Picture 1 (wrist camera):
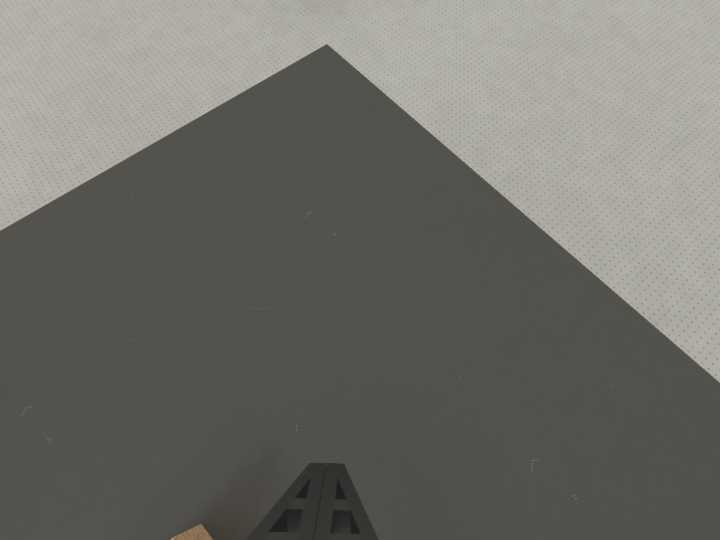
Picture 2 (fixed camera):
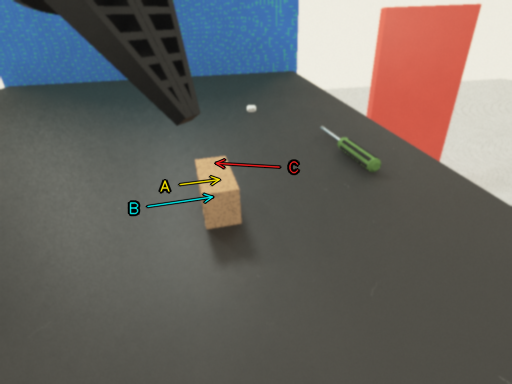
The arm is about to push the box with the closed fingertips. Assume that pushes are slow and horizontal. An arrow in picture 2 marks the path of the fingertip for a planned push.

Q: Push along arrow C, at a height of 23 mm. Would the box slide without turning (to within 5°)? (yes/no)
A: no
